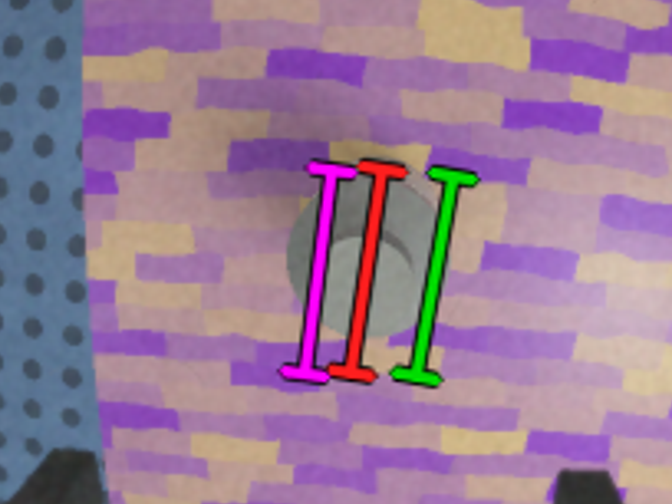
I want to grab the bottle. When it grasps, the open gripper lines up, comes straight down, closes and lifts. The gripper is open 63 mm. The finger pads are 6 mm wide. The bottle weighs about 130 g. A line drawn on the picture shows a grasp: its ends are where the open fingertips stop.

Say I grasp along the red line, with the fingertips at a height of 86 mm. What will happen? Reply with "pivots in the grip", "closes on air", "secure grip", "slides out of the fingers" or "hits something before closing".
secure grip
